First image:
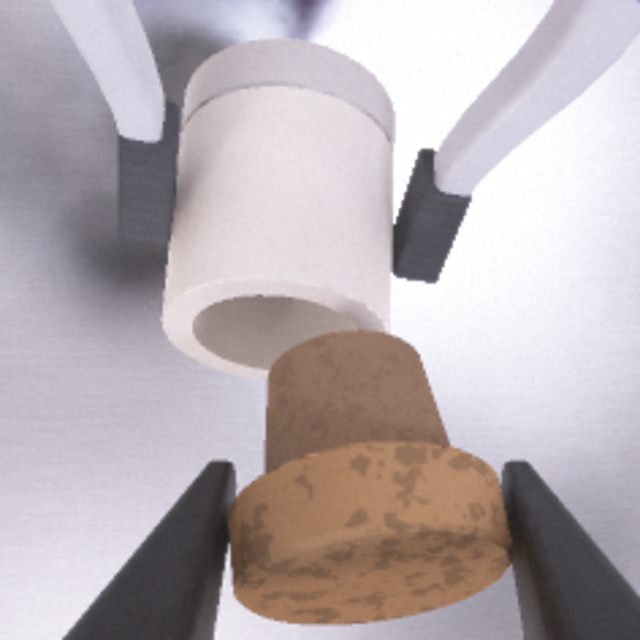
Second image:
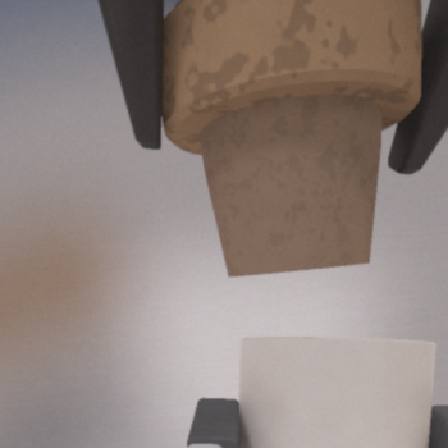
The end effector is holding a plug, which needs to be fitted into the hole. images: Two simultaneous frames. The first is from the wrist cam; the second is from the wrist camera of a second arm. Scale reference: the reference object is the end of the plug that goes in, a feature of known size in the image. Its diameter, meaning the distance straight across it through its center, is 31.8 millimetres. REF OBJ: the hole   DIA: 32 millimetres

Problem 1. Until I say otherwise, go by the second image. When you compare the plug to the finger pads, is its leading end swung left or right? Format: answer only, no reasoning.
Right

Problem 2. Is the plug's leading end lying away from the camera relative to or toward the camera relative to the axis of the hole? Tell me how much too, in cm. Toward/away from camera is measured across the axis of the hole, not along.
Toward, 1.60 cm

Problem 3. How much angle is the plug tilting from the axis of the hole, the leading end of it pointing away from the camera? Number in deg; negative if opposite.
10.8

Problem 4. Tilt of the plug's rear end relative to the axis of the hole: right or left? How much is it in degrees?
Left, 5.8 deg
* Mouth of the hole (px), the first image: (277, 336)
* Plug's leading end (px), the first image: (345, 375)
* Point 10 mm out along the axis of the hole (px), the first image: (273, 384)
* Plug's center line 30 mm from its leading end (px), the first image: (368, 533)
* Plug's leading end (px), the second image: (297, 270)
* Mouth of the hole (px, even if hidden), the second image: (334, 341)
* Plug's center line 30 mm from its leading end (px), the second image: (286, 93)
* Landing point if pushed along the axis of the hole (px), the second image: (294, 337)
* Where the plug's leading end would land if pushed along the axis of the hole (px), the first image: (348, 309)

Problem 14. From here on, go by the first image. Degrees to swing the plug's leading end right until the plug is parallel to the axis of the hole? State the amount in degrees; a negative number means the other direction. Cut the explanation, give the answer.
8.8

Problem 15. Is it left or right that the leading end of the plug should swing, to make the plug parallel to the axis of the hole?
Right
